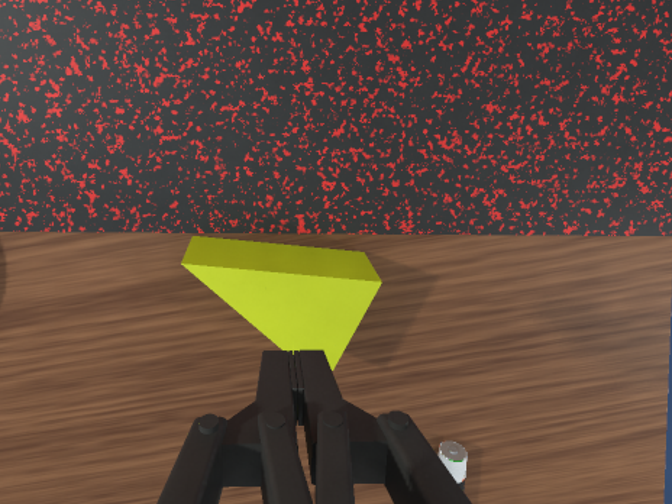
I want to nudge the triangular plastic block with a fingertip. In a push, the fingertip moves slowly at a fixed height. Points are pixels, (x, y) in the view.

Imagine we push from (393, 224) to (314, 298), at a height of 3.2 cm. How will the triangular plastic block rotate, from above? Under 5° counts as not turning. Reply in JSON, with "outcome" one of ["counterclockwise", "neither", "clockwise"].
{"outcome": "clockwise"}
